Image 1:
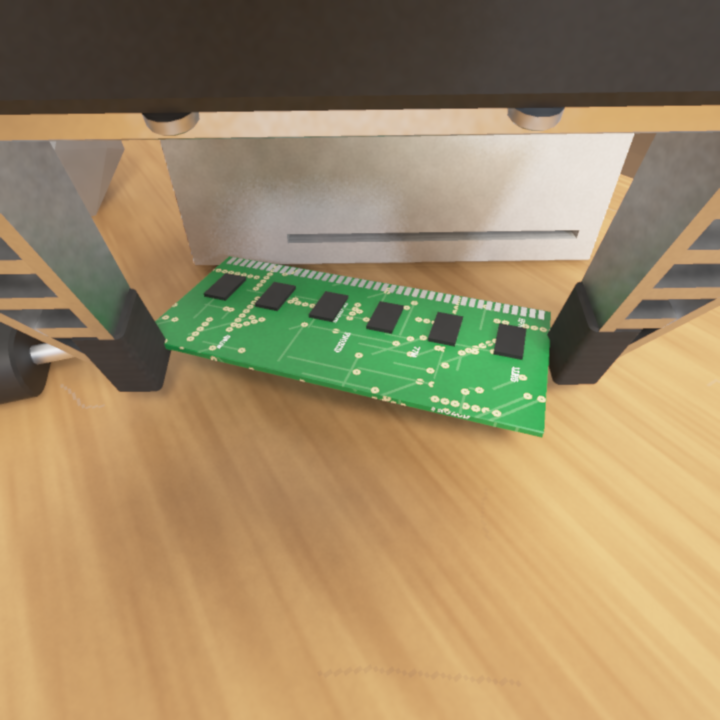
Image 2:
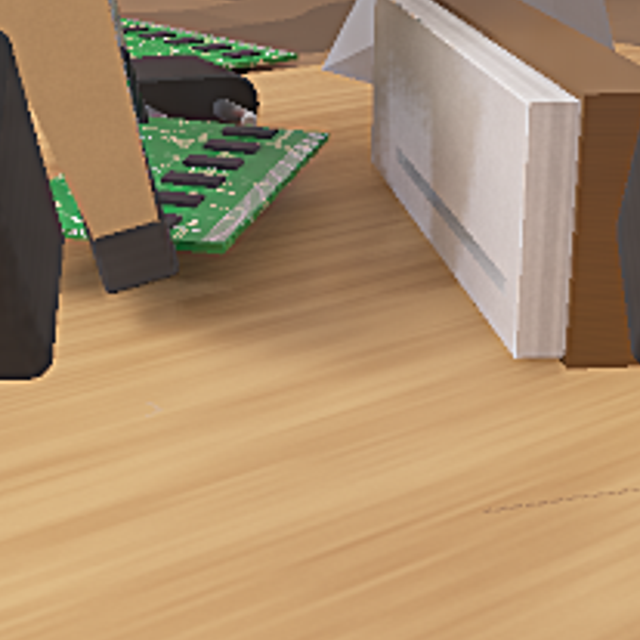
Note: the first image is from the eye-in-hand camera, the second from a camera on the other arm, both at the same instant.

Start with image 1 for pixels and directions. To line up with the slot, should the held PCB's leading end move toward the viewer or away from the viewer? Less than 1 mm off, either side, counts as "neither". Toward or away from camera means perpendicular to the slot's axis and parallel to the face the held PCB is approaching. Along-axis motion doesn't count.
Away
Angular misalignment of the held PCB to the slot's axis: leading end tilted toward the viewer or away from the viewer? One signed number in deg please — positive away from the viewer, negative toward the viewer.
6
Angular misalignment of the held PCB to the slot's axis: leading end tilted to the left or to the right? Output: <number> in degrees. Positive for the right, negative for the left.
19
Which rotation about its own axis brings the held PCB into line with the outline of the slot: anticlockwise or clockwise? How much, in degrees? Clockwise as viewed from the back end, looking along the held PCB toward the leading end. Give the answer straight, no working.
0 degrees
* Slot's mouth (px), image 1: [433, 236]
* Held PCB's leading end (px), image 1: [376, 283]
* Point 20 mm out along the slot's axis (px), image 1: [442, 272]
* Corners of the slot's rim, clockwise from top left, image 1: [289, 234], [577, 229], [574, 239], [290, 243]
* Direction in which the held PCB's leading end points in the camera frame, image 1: [0.32, -0.62, 0.72]
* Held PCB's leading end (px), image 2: [283, 185]
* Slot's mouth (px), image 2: [443, 210]
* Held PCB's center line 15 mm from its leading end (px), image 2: [204, 177]
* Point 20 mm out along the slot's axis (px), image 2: [330, 213]
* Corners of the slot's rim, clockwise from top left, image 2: [398, 147], [505, 276], [504, 295], [397, 161]
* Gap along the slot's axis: 25.9 mm
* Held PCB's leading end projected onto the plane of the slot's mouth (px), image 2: [422, 182]
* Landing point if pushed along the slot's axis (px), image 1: [372, 236]
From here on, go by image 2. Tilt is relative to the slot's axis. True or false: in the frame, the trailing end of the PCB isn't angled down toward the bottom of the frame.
True
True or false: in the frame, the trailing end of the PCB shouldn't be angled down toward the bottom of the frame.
False
